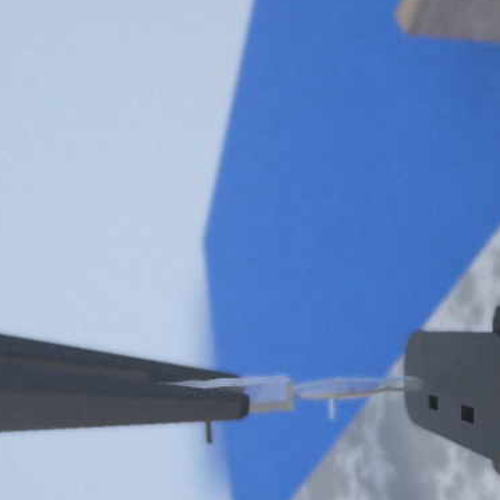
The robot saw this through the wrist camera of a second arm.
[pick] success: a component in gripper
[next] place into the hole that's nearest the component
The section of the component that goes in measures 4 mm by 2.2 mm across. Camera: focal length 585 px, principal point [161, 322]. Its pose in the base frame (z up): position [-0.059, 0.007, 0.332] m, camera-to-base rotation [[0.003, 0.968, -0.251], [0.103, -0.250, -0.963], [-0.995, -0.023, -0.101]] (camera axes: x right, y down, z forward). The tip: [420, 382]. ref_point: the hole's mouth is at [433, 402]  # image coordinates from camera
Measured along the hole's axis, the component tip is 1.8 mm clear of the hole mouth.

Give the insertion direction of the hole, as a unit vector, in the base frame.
[0.03, 0.16, -0.99]

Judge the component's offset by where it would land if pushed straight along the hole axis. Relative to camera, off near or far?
Far

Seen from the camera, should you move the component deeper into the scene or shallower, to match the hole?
Shallower

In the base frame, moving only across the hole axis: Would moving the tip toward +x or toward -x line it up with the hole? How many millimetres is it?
+x, 4.0 mm

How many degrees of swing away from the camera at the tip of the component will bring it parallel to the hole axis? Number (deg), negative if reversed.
1

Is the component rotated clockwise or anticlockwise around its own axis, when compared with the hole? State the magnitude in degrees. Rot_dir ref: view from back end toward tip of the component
Unclear from this view: probably between 11° clockwise and 20° anticlockwise. A closer look or another angle would help.

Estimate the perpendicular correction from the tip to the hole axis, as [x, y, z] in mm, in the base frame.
[4.0, 0.8, 0.3]

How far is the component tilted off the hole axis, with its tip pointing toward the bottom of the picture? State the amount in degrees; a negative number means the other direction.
-5

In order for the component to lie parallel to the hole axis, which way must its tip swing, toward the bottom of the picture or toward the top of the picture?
down

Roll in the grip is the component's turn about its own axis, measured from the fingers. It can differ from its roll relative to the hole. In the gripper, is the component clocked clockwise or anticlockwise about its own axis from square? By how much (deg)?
Hard to tell from this view: probably between 21° clockwise and 11° anticlockwise. A closer look or another angle would help.

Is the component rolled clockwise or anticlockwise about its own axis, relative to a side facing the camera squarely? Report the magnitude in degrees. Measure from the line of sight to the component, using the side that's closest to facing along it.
Can't tell exactly from this view: probably between 23° clockwise and 8° anticlockwise. I'd look again from closer, or from another side.

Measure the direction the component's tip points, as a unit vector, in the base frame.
[-0.05, 0.18, -0.98]

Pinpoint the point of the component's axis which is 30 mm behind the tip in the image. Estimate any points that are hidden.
[269, 392]

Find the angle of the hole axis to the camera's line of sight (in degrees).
69°

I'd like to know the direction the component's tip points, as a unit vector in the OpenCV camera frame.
[1.00, -0.08, -0.06]

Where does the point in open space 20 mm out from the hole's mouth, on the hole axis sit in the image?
[330, 400]

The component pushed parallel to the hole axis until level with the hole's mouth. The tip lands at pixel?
[429, 382]

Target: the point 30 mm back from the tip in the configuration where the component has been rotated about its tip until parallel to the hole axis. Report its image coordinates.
[269, 379]
